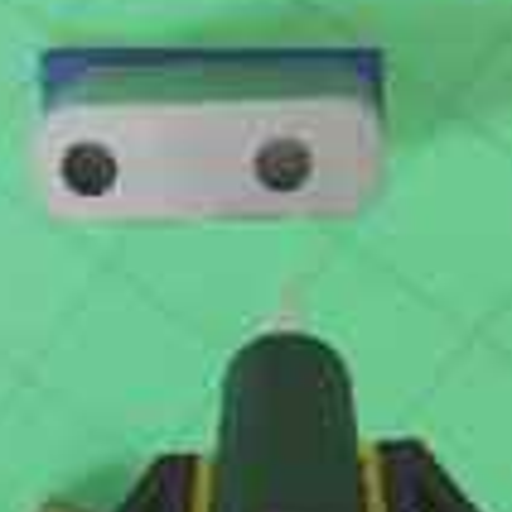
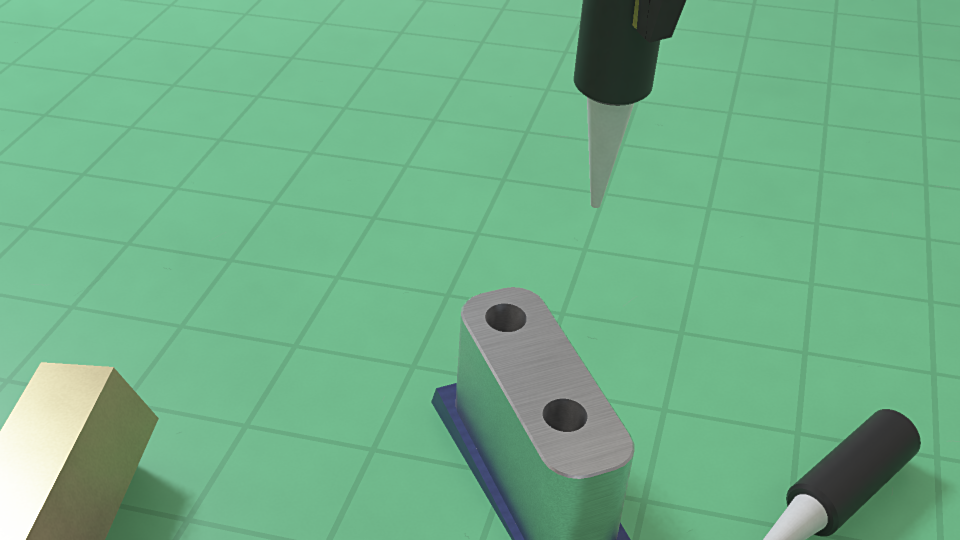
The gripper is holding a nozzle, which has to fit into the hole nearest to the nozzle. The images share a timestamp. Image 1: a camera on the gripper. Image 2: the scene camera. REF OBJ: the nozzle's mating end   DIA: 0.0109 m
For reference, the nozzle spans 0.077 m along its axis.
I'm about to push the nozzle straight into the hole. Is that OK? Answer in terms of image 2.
Yes. It's lined up and straight, so push it straight in.
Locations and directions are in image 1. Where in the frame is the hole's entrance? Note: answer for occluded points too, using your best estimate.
[283, 164]
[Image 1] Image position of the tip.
[285, 294]
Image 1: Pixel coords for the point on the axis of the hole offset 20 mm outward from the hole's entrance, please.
[283, 195]
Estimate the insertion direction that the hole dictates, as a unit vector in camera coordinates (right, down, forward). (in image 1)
[-0.01, -0.24, 0.97]
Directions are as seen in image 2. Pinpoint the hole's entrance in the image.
[565, 415]
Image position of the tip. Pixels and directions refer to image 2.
[595, 205]
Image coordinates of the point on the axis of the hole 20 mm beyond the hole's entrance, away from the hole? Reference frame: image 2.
[572, 360]
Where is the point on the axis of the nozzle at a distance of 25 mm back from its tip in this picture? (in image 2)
[608, 111]
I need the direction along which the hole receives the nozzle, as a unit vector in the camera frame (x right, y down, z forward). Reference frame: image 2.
[-0.05, 0.75, 0.66]
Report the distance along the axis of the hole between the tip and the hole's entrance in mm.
69.0 mm
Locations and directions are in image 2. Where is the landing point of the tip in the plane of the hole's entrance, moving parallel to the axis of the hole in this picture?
[565, 415]
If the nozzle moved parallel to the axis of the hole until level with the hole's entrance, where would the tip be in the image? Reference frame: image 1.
[283, 164]
